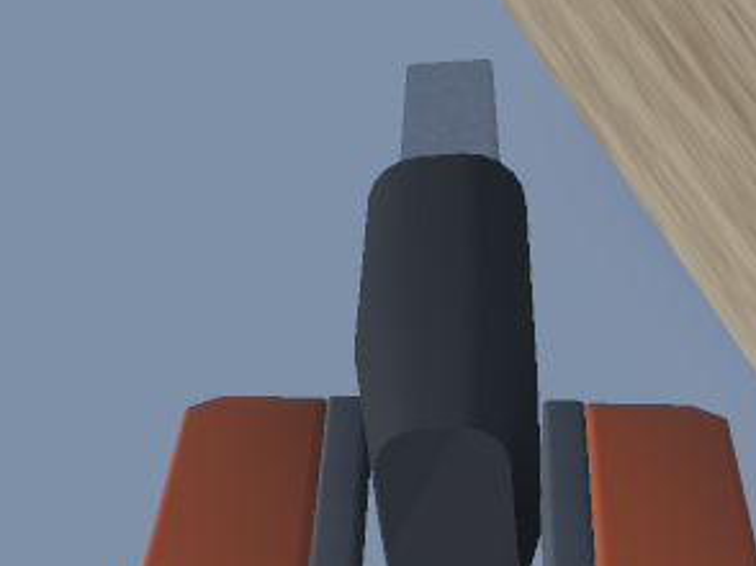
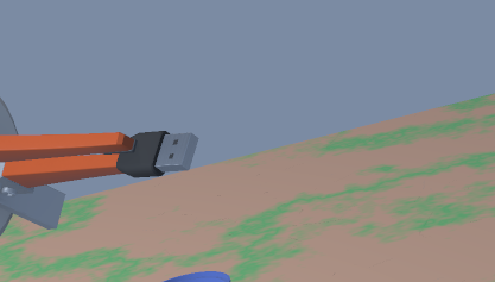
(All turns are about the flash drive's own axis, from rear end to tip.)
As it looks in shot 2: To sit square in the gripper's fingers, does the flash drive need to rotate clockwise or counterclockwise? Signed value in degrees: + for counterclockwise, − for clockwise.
5.5

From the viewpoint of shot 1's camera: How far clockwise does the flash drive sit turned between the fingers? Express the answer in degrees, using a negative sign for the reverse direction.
-5.5

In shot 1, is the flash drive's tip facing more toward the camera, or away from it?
Away

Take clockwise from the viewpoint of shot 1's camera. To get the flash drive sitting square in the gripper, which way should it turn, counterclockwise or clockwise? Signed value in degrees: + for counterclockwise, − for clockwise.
-5.5

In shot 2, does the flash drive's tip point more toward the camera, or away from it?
Toward
